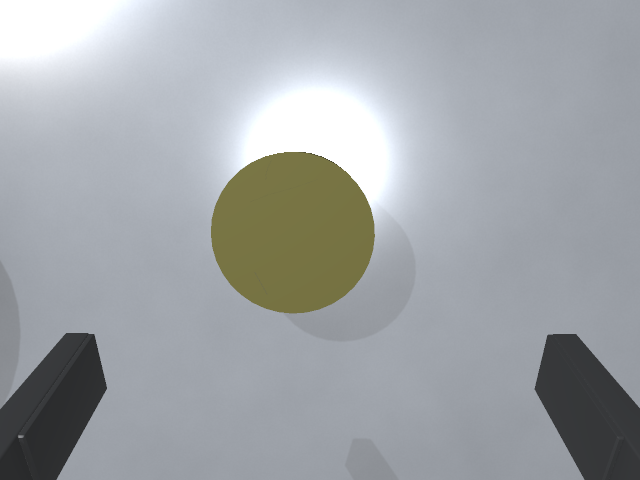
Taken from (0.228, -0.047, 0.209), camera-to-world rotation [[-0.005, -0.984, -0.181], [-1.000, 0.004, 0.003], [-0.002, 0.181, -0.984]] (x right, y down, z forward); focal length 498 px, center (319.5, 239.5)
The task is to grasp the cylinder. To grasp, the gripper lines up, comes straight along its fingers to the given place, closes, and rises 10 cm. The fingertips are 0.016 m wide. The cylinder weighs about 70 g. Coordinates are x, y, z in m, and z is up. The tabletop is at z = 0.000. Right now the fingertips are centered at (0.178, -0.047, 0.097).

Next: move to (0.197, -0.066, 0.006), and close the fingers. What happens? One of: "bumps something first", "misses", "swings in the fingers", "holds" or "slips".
bumps something first
